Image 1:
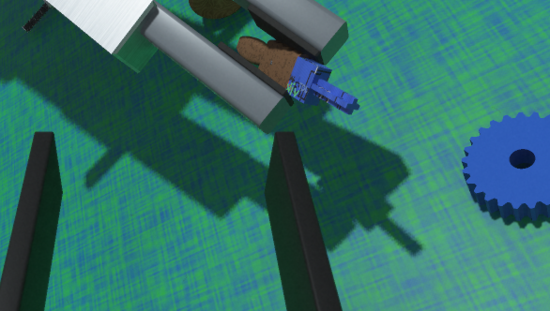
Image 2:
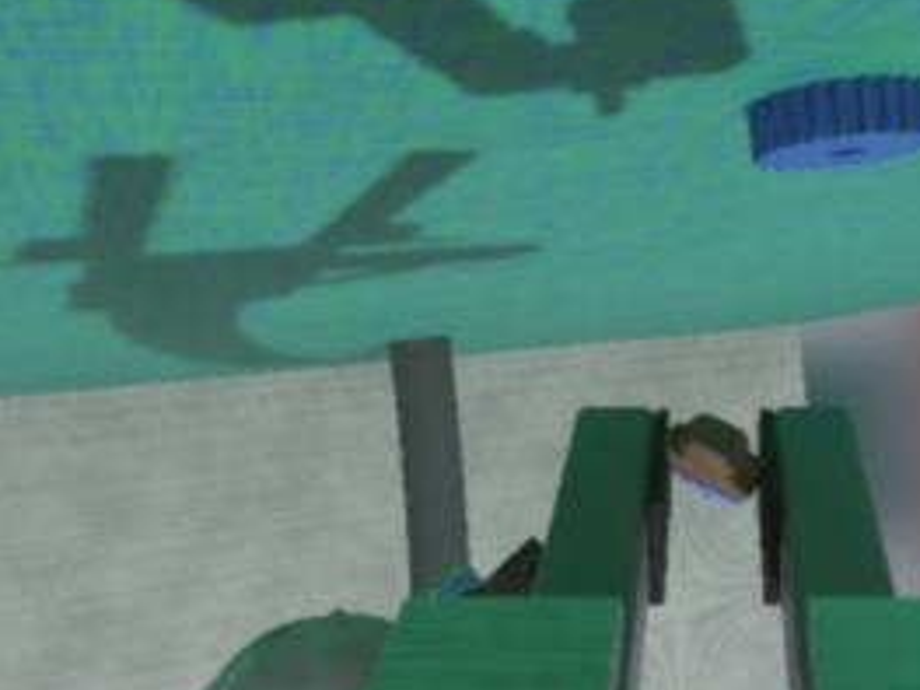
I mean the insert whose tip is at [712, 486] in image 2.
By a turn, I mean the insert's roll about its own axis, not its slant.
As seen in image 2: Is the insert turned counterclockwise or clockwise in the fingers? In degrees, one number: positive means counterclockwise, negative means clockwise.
-25
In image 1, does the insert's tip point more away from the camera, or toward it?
Toward
